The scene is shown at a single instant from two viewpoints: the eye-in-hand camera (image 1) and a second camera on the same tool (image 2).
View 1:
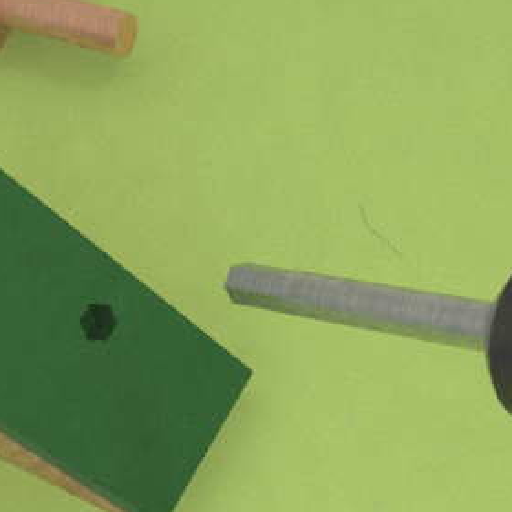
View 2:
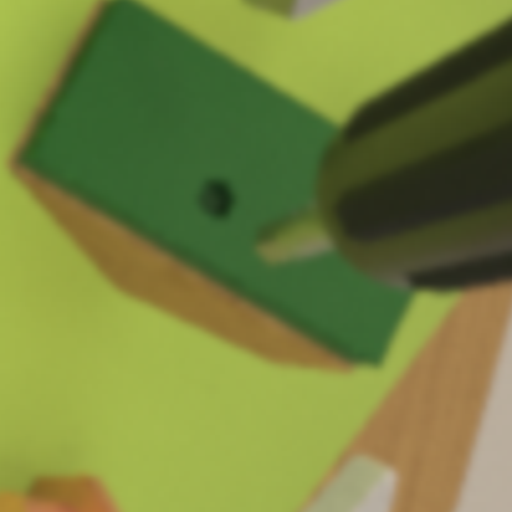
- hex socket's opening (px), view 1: (99, 322)
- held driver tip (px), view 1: (238, 282)
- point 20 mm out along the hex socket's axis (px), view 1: (177, 332)
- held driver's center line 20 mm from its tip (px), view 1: (358, 303)
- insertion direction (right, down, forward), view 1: [-0.66, -0.12, 0.74]
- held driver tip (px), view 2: (274, 243)
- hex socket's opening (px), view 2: (216, 199)
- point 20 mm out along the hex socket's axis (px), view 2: (275, 190)
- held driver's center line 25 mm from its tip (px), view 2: (339, 219)
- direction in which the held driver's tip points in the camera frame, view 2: [-0.06, 0.19, 0.98]
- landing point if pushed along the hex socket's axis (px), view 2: (194, 248)
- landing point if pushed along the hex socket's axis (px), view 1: (125, 275)
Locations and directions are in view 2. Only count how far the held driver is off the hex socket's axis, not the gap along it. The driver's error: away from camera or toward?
Toward the camera.
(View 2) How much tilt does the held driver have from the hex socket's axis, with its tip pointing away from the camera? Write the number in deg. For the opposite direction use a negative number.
7
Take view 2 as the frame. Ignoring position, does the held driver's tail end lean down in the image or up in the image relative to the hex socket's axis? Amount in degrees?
up, 5 deg
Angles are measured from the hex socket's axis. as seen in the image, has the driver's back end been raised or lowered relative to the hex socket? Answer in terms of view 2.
it's been raised.
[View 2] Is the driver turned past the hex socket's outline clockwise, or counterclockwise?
counterclockwise
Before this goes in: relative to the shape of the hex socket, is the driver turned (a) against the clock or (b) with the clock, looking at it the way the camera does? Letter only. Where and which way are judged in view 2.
a
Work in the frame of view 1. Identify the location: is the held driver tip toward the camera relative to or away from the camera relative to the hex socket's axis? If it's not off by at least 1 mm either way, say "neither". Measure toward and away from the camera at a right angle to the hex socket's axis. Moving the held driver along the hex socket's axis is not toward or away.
away
